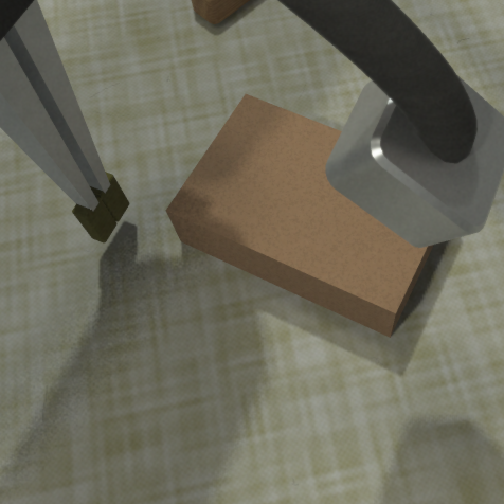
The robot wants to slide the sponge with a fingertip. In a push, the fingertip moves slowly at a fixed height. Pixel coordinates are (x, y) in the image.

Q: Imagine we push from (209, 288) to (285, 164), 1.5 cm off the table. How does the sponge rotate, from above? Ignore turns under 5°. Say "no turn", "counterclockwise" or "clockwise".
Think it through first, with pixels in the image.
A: In the image, it goes mostly up.
The center of mass is at (315, 211).
The push's line passes left of the center of mass.
Pushing up, left of the center of mass, turns it clockwise.
Answer: clockwise
